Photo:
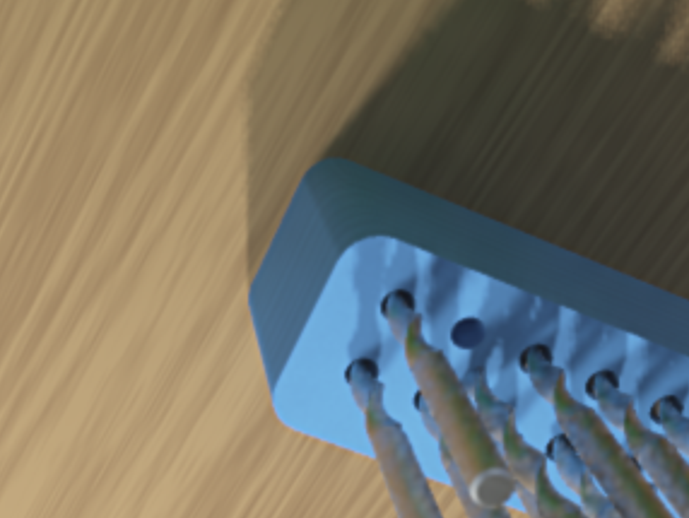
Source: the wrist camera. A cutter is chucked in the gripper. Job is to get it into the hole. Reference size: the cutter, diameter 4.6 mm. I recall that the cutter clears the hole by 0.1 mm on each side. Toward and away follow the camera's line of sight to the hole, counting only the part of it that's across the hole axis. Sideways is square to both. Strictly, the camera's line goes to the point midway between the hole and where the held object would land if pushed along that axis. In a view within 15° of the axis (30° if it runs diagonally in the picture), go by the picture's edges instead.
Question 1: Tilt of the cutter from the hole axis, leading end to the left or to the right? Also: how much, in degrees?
1 degree left

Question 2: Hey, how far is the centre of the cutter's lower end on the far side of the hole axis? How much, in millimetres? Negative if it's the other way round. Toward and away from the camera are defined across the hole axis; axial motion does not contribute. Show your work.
Leading end at (473, 377), hole at (468, 333)
Gap along the axis ≈ 0.2 mm
Pushed straight in, it lands at (473, 376)
Its miss has a component of 39.9 px further from the camera
Scale that way ≈ 6.4 px/mm
Offset = 39.9 / 6.4 = 6.2 mm
=> 6.2

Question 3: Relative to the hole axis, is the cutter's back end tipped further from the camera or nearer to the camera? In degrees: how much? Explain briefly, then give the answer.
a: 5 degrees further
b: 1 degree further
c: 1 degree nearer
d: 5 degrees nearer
If it were straight, the cutter would be seen about 30° from end-on
It's seen about 35° from end-on
Its back end leans 35 - 30 = 5° further from the camera, so its leading end points nearer to the camera
=> a

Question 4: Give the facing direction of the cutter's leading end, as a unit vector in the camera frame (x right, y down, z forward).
[-0.10, -0.54, 0.84]

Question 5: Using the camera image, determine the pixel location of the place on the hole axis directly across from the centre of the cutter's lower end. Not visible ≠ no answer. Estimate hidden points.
(468, 333)

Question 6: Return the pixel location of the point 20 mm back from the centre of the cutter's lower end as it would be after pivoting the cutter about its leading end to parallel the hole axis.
(514, 446)

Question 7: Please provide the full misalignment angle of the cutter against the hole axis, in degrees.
5

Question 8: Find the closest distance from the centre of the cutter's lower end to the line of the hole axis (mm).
6.7
